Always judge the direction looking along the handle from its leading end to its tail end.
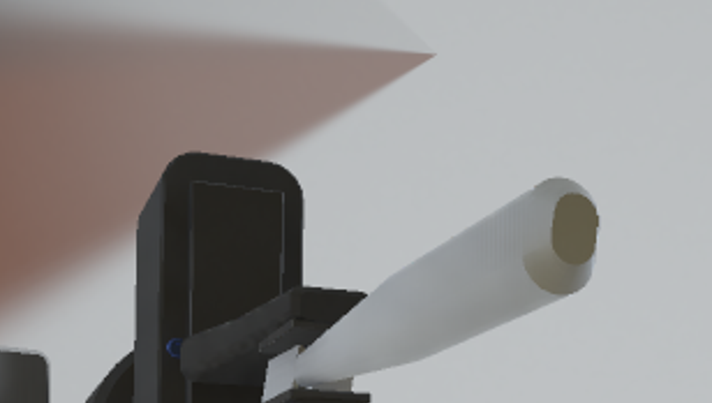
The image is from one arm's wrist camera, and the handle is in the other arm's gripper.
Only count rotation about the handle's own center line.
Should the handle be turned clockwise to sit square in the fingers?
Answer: no
